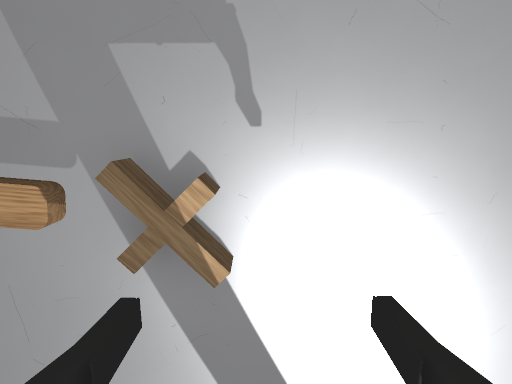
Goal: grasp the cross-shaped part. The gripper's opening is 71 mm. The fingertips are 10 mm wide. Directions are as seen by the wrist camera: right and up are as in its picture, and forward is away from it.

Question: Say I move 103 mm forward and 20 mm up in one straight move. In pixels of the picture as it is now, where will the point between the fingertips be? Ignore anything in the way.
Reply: (255, 218)

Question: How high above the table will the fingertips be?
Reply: 8 mm

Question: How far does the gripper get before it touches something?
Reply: About 87 mm
